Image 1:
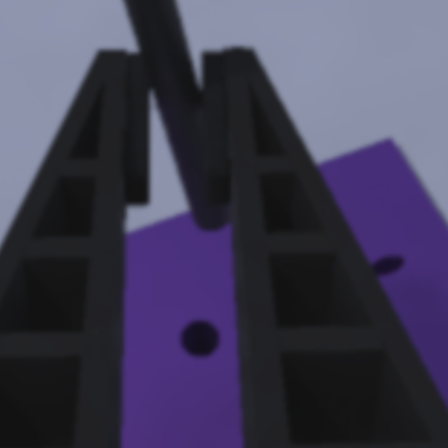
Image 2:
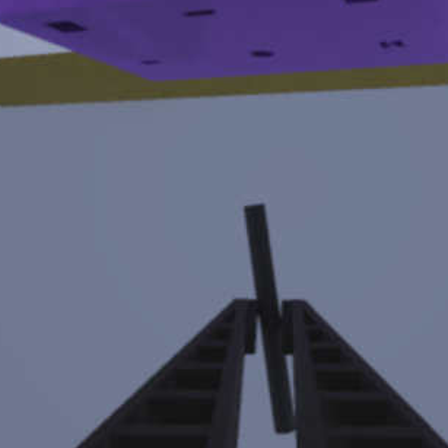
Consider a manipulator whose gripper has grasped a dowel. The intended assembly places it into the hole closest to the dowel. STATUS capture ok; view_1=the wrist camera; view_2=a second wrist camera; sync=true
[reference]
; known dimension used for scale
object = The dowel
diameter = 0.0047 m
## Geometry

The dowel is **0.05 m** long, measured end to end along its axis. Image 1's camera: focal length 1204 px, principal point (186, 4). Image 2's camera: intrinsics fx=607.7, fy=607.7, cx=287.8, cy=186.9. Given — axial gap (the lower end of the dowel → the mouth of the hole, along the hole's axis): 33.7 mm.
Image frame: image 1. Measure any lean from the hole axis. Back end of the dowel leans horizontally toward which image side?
Left

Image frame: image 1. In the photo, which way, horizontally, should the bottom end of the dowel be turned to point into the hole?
Left

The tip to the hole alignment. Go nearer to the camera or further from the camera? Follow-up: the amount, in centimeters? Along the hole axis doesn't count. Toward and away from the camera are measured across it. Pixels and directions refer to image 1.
0.02 cm further
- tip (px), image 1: (211, 213)
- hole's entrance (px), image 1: (200, 338)
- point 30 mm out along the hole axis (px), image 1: (201, 227)
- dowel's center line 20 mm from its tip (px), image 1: (183, 116)
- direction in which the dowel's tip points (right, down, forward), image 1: [0.16, 0.63, 0.76]
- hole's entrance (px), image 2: (262, 54)
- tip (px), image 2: (253, 204)
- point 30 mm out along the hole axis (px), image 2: (259, 188)
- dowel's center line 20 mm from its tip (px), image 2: (266, 295)
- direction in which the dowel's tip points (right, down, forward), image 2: [-0.14, -0.99, 0.03]
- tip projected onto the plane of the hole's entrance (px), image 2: (256, 53)
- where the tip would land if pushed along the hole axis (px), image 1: (209, 340)
